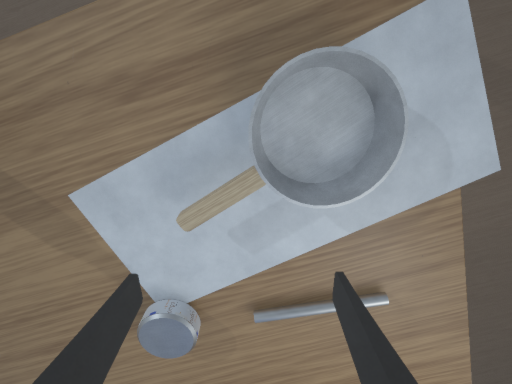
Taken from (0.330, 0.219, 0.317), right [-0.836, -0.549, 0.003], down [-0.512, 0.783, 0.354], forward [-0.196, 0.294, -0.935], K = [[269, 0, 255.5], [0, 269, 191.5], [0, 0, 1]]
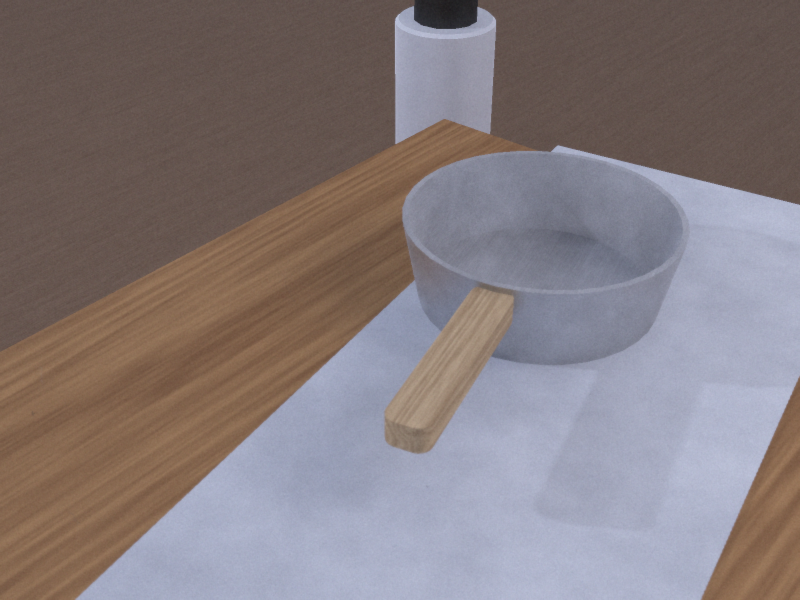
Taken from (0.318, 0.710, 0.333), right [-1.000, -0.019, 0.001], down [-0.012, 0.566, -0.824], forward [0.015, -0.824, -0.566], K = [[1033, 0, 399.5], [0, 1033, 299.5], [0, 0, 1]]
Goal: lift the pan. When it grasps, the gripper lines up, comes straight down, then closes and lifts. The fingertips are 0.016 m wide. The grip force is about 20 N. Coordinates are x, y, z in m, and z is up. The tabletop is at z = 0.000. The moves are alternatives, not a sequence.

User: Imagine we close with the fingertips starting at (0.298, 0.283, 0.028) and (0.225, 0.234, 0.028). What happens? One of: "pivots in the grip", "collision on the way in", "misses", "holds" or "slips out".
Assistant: pivots in the grip

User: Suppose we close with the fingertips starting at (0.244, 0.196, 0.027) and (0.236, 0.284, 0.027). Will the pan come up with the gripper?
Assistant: No.

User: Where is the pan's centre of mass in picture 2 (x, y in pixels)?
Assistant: (535, 271)
